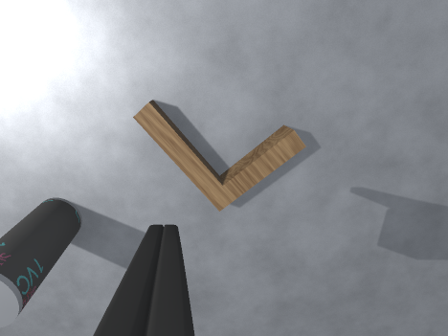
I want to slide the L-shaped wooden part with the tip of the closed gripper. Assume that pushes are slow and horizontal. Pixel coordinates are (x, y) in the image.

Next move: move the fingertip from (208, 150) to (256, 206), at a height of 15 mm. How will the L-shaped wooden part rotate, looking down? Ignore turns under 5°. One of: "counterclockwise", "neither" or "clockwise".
neither
